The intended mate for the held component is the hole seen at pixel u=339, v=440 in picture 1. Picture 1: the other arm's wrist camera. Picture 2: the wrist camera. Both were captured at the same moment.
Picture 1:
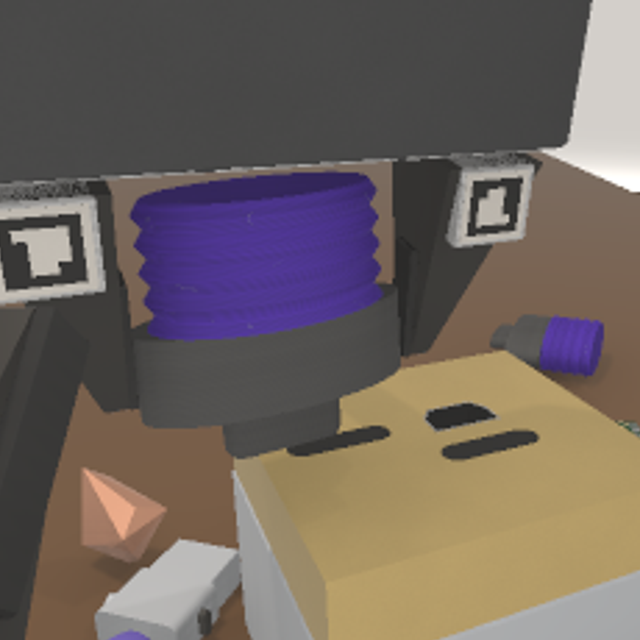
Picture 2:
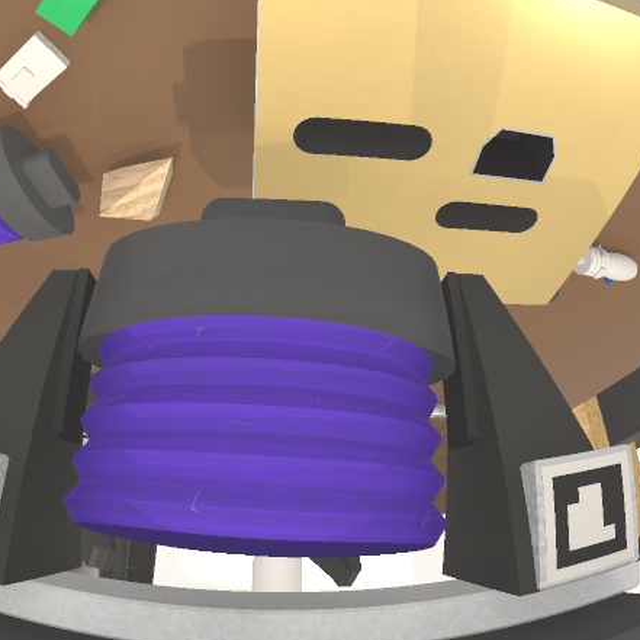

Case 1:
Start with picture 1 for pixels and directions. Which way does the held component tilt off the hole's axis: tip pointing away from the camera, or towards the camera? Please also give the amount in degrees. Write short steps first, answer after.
If it were straight, the held component would be seen about 63° from end-on
It's seen about 62° from end-on
Its tail end leans 63 - 62 = 1° towards the camera, so its tip points away from the camera
So: 1° away
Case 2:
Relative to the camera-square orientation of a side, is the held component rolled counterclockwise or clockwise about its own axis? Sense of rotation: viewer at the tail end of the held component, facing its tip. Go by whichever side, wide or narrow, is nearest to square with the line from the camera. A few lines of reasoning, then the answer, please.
Across its tip, its midline runs from (230, 454) to (337, 426)
Square to the camera, that would run from (228, 447) to (340, 432)
So it's rolled about 15° counterclockwise
So: Counterclockwise
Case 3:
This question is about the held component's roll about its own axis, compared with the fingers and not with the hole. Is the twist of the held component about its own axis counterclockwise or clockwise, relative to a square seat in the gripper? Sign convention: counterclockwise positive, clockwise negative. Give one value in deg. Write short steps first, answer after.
Across its tip, its midline runs from (230, 454) to (337, 426)
Square in the fingers, that would run from (230, 454) to (337, 426)
So it's rolled about 0°
So: 0
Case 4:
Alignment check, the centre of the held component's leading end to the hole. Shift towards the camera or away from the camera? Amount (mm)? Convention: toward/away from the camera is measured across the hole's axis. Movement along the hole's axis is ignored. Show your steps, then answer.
Picture 1: tip at (285, 439), hole at (339, 440)
Picture 2: tip at (273, 214), hole at (364, 139)
Let g be the gap along the axis, d the offset away from picture 1's camera, and s the offset to the right in picture 1
s ≈ -12.8 mm
In picture 1 it looks 1.0 mm out along the axis: 0.89 g + 0.46 d + 0.02 s = 1.0
In picture 2 it looks 9.4 mm out along the axis: 0.6 g - 0.64 d + 0.48 s = 9.4
Solving: g = 9.4 mm, d = -15.5 mm
So: 15.5 mm away
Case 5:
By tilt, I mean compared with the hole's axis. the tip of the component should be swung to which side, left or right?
left
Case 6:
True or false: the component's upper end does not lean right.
true
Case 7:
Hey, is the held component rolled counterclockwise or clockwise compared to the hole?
Counterclockwise
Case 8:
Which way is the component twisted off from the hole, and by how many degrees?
Counterclockwise, 2°
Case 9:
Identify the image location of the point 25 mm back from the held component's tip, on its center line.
(274, 336)
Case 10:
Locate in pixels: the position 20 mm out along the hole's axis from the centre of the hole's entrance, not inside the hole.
(336, 366)
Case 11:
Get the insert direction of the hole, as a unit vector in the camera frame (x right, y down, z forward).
[-0.01, 0.95, 0.31]
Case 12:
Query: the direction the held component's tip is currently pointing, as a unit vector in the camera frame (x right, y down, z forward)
[0.02, 0.94, 0.34]
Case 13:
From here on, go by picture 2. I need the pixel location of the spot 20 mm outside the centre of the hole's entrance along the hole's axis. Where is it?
(382, 214)
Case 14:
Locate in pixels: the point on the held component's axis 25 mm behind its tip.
(266, 330)
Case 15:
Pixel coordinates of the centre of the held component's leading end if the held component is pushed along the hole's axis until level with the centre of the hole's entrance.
(273, 180)
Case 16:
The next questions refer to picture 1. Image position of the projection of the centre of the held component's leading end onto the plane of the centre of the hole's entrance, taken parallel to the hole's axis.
(287, 476)
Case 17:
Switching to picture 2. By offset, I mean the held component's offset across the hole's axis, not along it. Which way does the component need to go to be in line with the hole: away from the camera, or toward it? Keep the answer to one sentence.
It needs to go toward the camera.
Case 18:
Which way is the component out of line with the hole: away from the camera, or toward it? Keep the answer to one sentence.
It is out of line away from the camera.
